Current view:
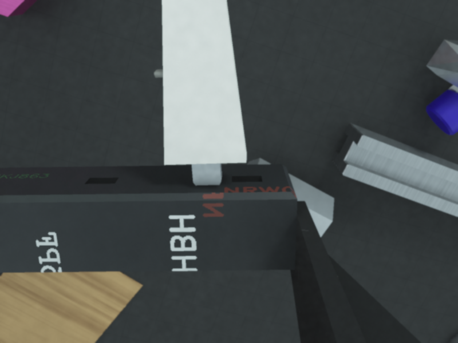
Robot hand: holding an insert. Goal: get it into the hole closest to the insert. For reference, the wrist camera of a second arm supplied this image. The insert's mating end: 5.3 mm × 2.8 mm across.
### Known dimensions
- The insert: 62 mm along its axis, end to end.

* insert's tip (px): [207, 182]
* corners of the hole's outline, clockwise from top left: [231, 176], [261, 175], [262, 181], [231, 182]
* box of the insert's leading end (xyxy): [195, 179, 220, 185]
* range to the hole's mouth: 9.5 cm
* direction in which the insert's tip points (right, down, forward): [0.05, 0.91, 0.41]
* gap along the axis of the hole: 0.9 mm
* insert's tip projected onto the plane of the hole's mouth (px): [208, 186]
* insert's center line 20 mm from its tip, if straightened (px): [204, 78]

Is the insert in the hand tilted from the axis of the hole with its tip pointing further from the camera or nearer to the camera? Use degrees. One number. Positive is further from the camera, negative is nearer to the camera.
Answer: +4.8

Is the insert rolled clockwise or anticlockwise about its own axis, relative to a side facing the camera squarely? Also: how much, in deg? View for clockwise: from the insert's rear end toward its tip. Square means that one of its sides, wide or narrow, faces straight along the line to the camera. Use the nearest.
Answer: 6.5° clockwise

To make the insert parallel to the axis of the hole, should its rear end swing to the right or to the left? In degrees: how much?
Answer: 1.9° right

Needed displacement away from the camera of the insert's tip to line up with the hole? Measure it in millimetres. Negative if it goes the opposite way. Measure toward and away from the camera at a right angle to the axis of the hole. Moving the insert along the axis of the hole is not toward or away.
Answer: +4.0

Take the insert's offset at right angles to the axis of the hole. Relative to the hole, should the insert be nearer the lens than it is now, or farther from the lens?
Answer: Farther
